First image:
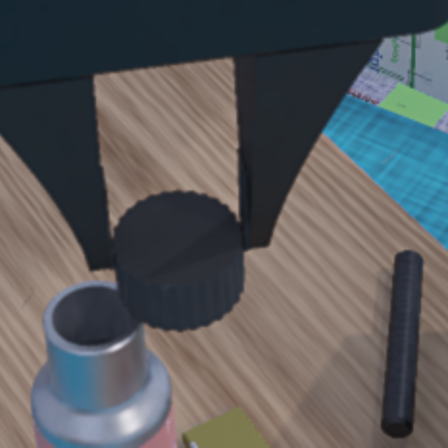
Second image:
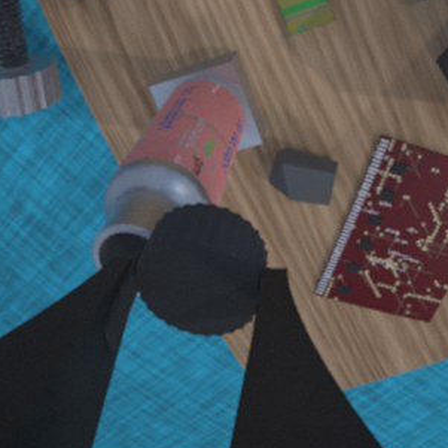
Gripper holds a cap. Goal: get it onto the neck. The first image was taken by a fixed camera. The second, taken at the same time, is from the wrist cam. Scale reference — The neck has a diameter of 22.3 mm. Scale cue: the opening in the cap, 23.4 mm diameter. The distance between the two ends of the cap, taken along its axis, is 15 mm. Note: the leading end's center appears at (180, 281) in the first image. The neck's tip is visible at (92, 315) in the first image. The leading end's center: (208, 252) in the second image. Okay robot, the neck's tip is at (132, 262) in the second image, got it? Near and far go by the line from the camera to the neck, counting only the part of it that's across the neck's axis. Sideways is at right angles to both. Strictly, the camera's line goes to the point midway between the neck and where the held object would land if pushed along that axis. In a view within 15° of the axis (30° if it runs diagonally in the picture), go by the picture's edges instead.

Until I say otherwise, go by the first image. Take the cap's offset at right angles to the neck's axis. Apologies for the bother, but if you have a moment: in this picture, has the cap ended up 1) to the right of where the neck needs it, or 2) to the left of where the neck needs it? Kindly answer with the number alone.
1
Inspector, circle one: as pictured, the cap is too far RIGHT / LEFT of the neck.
Right
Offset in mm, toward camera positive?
-7 mm
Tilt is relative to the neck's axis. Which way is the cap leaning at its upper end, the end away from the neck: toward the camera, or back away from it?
Toward the camera
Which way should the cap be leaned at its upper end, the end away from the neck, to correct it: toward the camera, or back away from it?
Back away from it
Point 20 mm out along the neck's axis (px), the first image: (85, 250)
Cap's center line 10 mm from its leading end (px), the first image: (178, 251)
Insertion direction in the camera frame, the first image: [0.03, 0.81, 0.59]
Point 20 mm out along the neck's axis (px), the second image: (108, 310)
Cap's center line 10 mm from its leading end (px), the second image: (200, 278)
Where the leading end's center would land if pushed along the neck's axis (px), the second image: (209, 250)
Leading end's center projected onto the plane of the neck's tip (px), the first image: (181, 284)
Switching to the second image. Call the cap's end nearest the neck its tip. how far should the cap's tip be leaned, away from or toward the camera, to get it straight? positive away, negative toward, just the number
+3°
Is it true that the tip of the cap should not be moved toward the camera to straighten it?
Yes
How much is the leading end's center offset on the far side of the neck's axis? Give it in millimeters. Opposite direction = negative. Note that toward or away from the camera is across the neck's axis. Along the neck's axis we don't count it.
-13
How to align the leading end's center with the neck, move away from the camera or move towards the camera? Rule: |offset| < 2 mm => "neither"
Away
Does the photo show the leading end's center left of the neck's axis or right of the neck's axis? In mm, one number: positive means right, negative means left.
17
